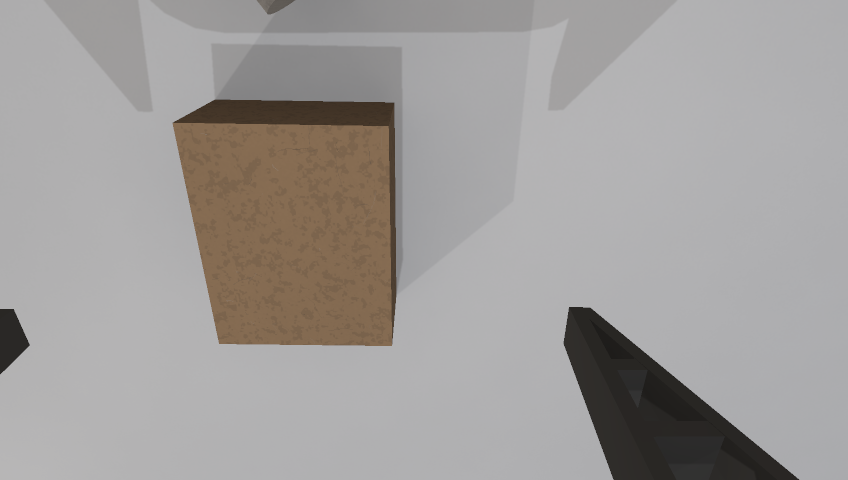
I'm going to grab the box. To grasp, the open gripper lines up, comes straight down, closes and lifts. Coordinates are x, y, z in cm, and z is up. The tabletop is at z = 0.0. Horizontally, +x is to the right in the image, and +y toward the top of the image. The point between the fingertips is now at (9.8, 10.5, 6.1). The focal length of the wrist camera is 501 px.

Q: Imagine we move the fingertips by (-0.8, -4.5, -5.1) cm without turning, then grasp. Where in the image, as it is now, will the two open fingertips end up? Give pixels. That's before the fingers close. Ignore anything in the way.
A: (159, 343) and (485, 342)

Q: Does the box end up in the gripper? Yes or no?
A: No

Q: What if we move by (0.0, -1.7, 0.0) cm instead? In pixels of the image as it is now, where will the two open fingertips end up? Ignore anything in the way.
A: (51, 394) and (555, 392)

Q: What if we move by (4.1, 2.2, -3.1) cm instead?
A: (261, 167) and (721, 166)

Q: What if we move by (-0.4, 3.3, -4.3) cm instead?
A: (83, 108) and (522, 107)

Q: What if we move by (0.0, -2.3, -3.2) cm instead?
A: (136, 323) and (525, 321)
